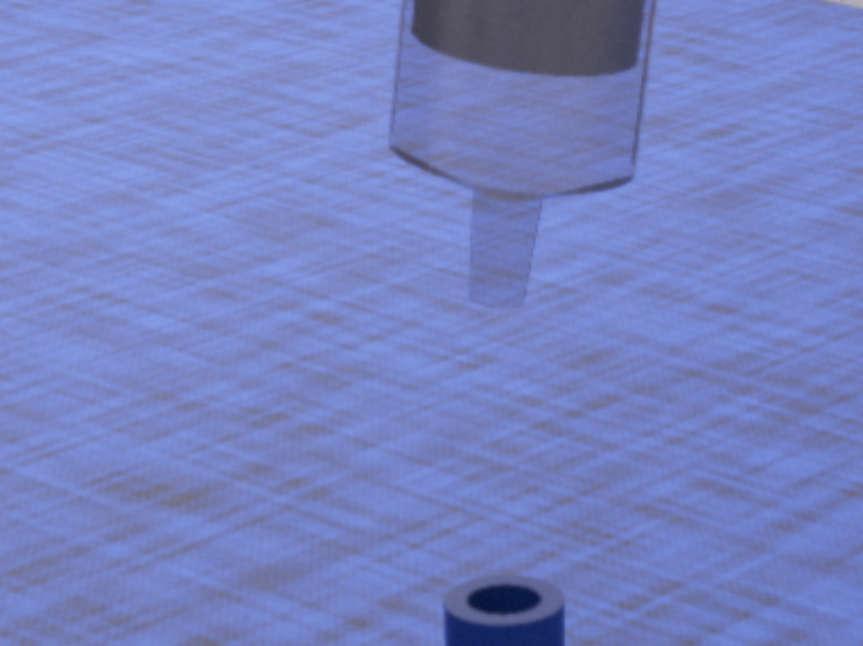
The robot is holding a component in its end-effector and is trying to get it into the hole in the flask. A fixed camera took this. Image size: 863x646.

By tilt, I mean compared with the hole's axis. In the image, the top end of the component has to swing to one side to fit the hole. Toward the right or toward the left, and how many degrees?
Toward the left, 8°

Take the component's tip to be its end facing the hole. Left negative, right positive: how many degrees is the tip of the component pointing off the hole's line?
-8°
